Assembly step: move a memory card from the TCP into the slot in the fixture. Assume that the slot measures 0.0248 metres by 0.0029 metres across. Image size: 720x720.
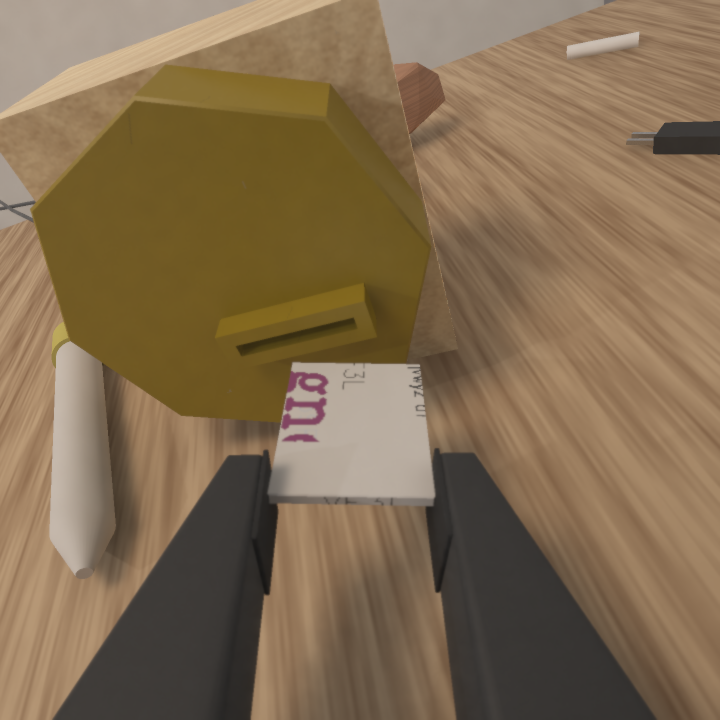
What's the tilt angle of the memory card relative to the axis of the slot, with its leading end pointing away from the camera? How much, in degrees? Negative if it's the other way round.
4
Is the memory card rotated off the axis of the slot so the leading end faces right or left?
right
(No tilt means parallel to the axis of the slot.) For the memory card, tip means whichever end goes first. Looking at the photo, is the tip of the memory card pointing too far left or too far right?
It's pointing too far right.
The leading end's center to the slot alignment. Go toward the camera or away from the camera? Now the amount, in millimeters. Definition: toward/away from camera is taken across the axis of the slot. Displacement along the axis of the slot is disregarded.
0 mm
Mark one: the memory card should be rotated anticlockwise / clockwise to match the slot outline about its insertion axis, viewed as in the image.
anticlockwise
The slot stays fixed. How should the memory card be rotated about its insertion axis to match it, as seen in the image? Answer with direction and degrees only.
counterclockwise 17 degrees
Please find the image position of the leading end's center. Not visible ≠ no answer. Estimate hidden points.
[356, 367]
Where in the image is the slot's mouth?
[296, 337]
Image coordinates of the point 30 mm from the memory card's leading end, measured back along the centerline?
[351, 490]
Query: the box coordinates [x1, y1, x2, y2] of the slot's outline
[235, 317, 358, 356]
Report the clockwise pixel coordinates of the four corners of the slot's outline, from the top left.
[235, 346], [353, 317], [358, 328], [241, 356]
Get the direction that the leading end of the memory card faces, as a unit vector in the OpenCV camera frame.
[0.02, -0.59, 0.81]
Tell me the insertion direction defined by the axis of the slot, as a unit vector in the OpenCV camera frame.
[-0.01, -0.65, 0.76]
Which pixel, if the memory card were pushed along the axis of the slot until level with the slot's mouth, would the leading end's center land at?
[356, 342]
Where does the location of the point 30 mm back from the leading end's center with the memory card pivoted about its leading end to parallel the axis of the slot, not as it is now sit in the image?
[356, 500]
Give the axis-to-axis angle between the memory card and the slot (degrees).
5 degrees
